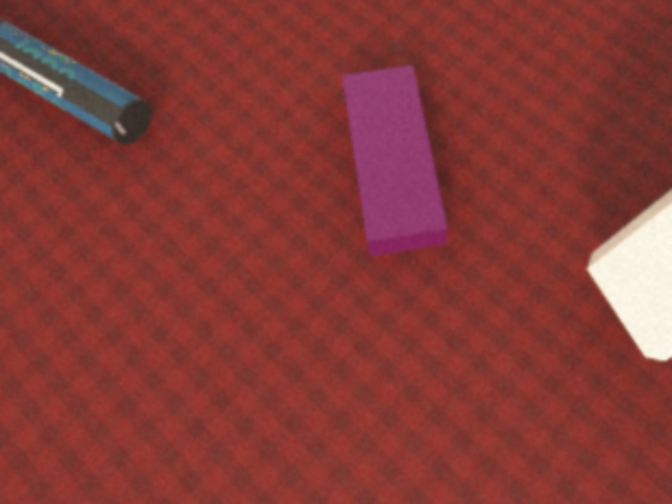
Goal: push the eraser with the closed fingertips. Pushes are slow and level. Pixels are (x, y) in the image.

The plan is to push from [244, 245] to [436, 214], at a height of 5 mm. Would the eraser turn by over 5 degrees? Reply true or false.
true

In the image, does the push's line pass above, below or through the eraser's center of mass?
Below it

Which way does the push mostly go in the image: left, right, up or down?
right
